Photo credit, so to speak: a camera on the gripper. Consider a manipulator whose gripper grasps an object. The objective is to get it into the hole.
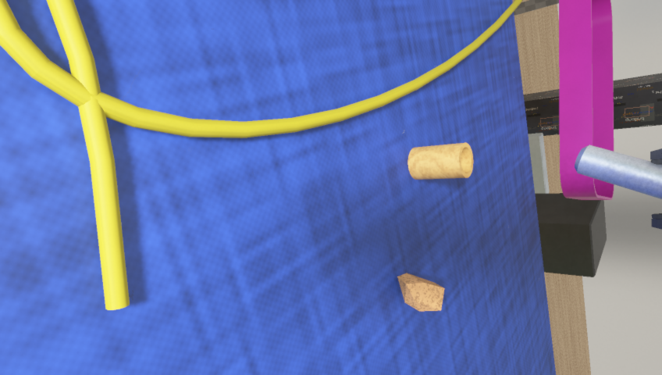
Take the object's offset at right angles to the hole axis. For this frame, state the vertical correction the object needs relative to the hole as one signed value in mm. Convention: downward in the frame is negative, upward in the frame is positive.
+1.7 mm

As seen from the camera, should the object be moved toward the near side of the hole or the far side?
far

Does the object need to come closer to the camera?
No.

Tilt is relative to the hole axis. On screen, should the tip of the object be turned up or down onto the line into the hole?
down

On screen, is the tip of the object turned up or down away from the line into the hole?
up
